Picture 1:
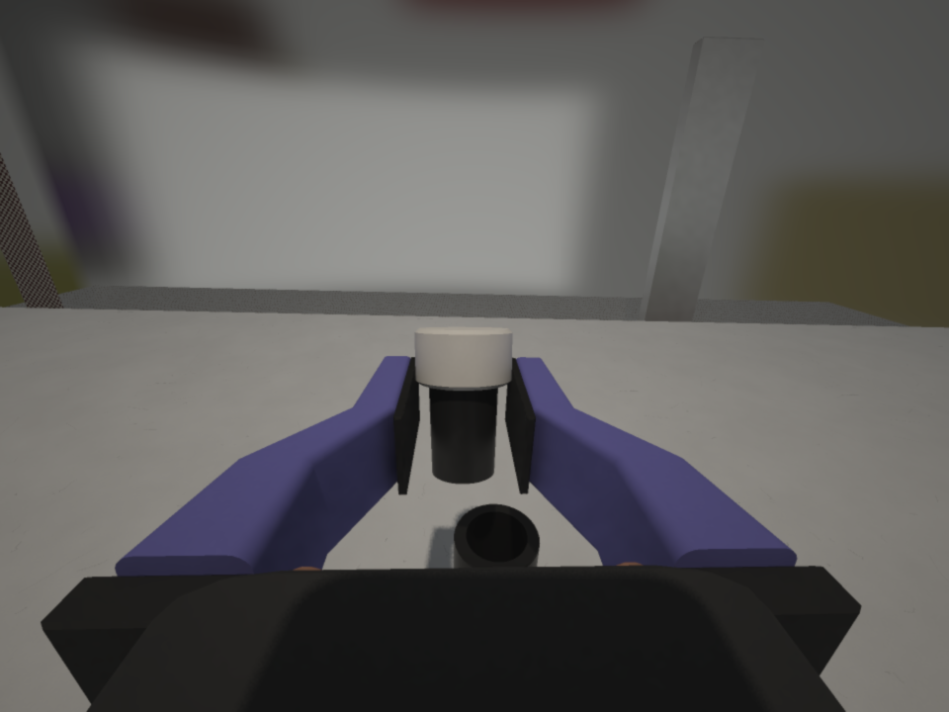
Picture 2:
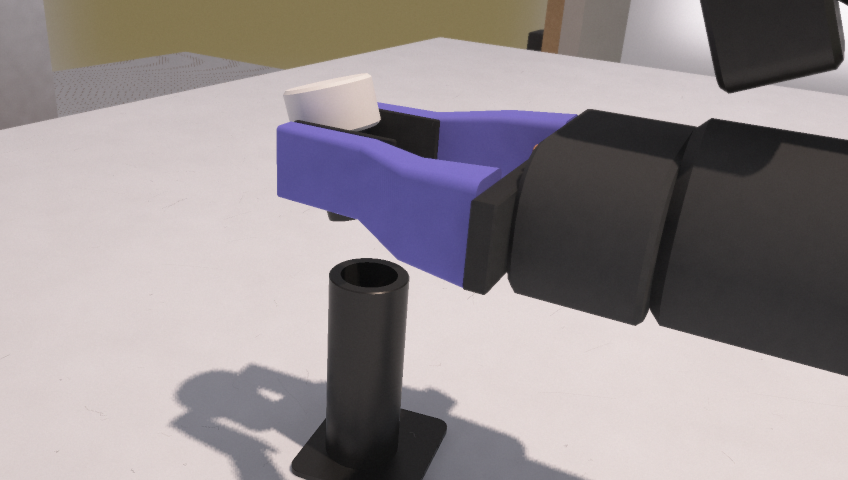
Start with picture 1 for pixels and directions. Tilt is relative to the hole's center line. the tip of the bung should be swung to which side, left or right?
left
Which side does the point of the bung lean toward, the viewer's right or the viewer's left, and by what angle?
The viewer's right, 2°
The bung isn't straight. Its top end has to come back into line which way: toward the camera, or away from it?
toward
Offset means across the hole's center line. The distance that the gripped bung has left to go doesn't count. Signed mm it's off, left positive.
11 mm
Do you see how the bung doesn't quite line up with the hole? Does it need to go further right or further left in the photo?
It needs to go further right.
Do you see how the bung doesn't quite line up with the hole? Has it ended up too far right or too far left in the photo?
It's ended up too far left.
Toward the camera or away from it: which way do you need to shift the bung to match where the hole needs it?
Away
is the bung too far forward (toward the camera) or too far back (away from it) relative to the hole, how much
too far forward, 2 mm
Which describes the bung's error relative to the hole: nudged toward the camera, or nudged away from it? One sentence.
It's nudged toward the camera.
